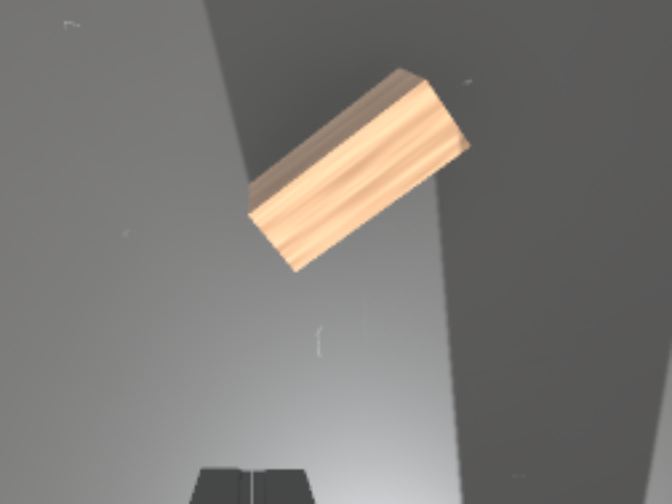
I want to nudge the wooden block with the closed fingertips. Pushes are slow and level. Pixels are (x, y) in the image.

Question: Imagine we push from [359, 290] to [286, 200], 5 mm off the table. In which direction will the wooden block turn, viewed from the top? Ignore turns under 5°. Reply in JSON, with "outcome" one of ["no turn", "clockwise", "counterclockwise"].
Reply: {"outcome": "clockwise"}
